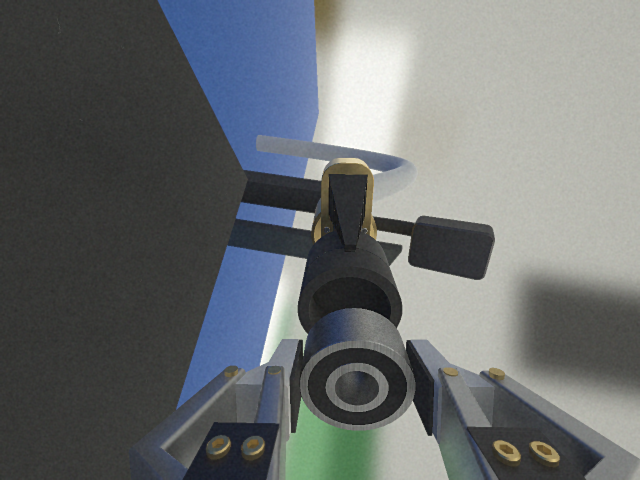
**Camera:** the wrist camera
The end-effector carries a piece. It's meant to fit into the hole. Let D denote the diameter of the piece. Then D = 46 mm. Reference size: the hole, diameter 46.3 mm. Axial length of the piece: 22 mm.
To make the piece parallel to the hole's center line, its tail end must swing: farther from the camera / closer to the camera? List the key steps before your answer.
If it were straight, the piece would be seen about 46° from end-on
It's seen about 40° from end-on
Its tail end leans 46 - 40 = 6° closer to the camera, so its leading end points farther from the camera
=> farther
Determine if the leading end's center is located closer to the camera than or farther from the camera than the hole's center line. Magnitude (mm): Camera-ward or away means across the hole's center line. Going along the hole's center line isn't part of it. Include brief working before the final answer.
Leading end at (353, 350), hole at (349, 312)
Gap along the axis ≈ 28.0 mm
Pushed straight in, it lands at (350, 312)
Its miss has a component of 0.1 px closer to the camera
Scale that way ≈ 1.43 px/mm
Offset = 0.1 / 1.43 = 0.1 mm
=> closer, 0.1 mm
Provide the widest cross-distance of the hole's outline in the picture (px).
82 px
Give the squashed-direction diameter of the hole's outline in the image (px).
66 px
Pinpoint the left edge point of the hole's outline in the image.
(308, 314)
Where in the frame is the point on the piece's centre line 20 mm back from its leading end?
(356, 385)
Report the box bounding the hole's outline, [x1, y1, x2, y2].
[308, 277, 391, 343]
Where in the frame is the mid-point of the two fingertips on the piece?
(354, 361)
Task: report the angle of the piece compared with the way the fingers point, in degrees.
12°
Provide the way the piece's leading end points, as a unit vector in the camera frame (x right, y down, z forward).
[0.06, -0.31, 0.95]
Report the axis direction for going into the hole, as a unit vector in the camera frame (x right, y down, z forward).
[0.05, -0.41, 0.91]
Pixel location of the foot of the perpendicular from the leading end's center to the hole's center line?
(352, 350)
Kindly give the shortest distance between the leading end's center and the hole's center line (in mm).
0.8 mm
